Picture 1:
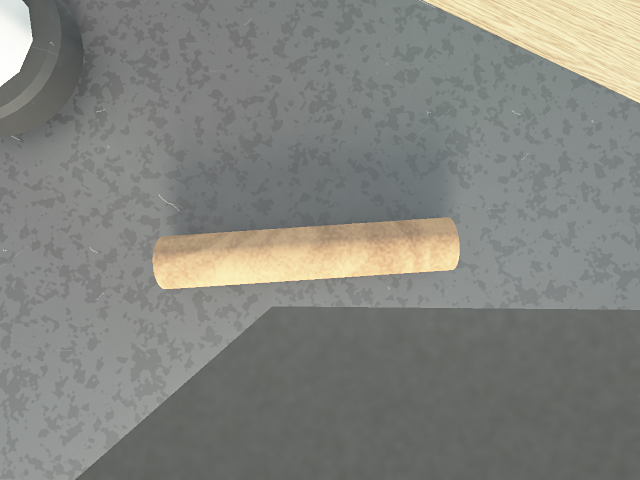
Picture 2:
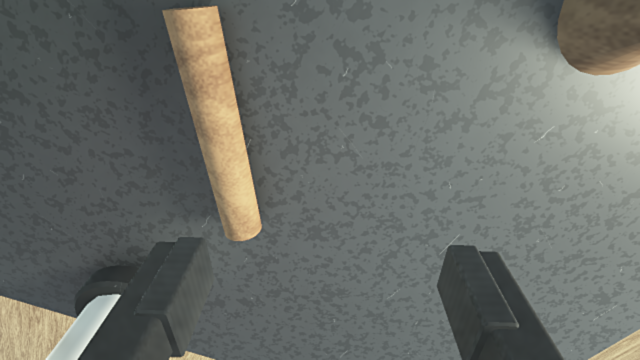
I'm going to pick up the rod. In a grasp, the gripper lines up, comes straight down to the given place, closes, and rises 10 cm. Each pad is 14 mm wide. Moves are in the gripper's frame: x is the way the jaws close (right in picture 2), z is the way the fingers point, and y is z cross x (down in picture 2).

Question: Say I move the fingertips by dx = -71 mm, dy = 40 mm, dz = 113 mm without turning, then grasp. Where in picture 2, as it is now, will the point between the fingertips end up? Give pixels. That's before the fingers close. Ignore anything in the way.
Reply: [218, 176]

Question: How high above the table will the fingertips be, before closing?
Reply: 13 mm

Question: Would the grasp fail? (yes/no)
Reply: no

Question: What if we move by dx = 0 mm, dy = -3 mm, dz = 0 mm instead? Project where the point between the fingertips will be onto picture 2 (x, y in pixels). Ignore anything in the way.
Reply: [325, 255]

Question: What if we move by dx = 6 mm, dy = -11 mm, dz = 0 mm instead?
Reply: [349, 234]
